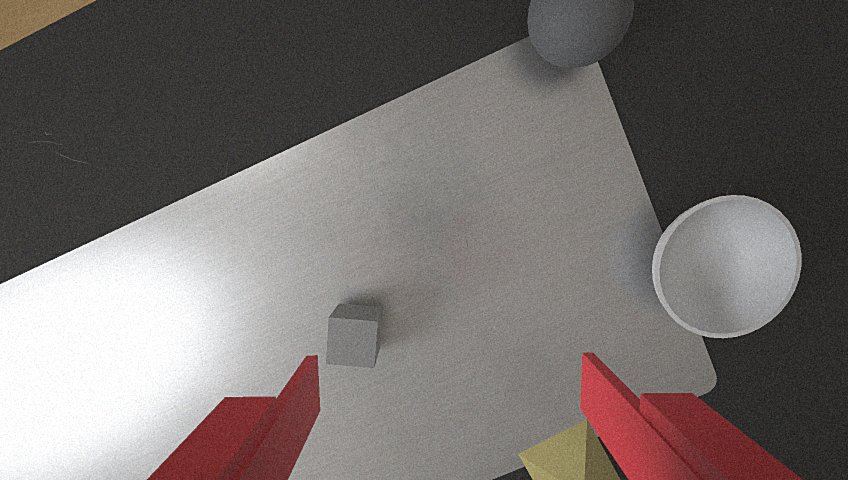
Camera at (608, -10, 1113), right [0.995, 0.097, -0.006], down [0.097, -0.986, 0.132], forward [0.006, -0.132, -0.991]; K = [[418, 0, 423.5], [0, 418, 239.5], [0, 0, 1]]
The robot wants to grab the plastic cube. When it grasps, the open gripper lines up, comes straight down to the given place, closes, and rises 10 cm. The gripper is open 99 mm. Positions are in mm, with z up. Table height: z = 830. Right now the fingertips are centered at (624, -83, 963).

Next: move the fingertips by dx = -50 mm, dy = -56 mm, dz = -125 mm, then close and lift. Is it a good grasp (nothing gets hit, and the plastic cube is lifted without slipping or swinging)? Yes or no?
No

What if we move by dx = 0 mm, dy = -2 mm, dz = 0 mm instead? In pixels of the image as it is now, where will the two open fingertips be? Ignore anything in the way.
(319, 387) and (579, 385)

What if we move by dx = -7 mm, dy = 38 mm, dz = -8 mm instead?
(314, 278) and (570, 275)

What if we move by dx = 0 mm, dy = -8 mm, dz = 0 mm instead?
(318, 400) and (577, 398)

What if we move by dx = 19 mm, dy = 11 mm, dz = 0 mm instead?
(372, 360) and (635, 357)

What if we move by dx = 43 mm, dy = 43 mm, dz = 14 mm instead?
(446, 294) and (744, 291)

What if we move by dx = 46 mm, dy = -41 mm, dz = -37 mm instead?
(428, 435) and (634, 433)

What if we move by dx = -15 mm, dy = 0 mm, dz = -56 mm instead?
(319, 328) and (512, 326)

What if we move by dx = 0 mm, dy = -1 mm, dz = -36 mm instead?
(339, 348) and (551, 346)
